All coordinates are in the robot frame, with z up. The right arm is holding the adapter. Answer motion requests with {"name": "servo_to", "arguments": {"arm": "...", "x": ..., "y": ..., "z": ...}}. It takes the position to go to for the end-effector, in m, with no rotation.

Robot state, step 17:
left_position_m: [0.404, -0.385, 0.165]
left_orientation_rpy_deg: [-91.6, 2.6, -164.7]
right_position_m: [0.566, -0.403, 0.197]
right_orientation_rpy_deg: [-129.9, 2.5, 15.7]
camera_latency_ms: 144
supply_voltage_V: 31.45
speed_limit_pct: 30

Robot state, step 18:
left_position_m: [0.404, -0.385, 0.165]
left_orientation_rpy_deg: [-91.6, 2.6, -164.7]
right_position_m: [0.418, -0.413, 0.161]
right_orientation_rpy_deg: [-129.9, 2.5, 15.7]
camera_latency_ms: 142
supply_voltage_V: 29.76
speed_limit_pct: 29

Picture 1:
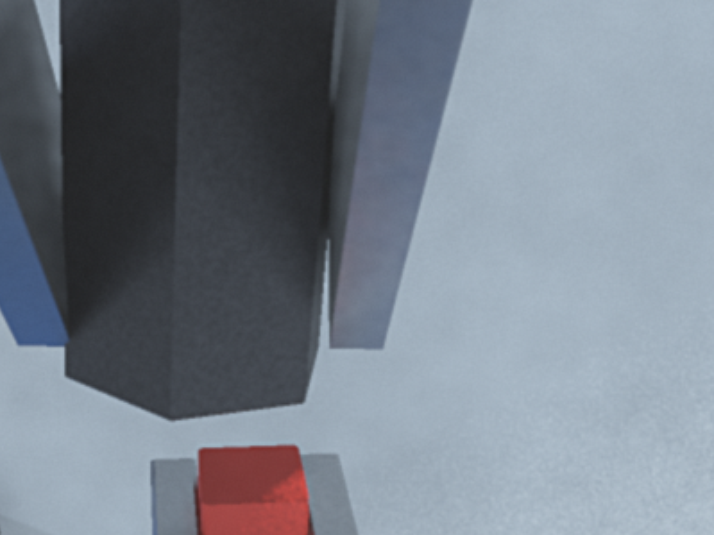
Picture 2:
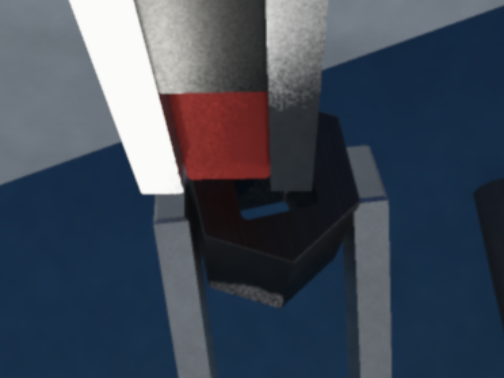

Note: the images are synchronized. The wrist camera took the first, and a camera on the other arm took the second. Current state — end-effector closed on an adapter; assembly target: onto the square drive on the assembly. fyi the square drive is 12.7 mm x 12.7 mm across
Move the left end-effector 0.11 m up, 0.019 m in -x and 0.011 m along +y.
{"name": "servo_to", "arguments": {"arm": "left", "x": 0.385, "y": -0.374, "z": 0.275}}
